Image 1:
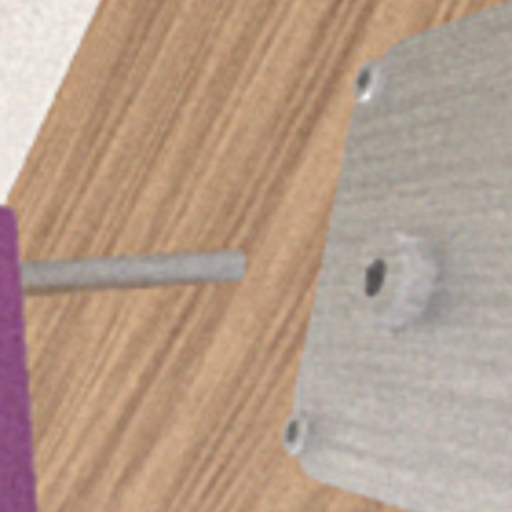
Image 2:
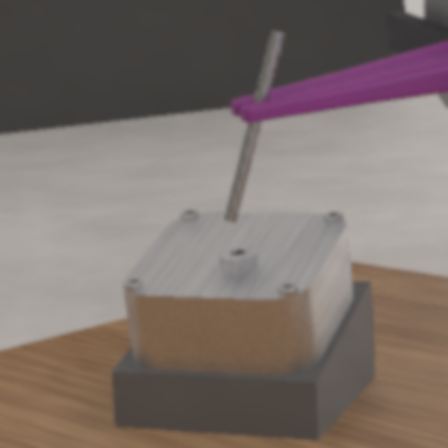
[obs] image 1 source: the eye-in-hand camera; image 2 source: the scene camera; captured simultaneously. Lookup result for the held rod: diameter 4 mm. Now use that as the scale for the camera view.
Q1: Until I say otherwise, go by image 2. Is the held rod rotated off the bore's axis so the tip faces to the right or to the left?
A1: left
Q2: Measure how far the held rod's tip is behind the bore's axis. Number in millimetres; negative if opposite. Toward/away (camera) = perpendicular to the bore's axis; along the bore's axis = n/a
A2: -8.9
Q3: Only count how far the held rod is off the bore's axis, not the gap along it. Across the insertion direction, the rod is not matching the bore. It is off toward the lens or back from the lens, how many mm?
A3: Toward the lens, 8.9 mm.
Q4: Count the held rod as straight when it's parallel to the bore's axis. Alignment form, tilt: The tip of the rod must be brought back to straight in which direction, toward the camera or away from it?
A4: The tip must be brought back 7° away from the camera.
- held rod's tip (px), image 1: x=235, y=264
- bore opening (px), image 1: x=373, y=276
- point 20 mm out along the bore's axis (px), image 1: x=230, y=234
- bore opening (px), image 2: x=237, y=252
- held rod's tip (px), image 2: x=230, y=220
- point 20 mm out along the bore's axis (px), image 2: x=230, y=192
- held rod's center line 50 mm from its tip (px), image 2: x=271, y=59
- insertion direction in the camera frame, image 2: [0.14, 0.92, 0.38]
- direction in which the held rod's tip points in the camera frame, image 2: [-0.22, 0.94, 0.26]
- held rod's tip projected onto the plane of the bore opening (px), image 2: x=235, y=264
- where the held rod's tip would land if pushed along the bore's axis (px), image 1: x=334, y=292
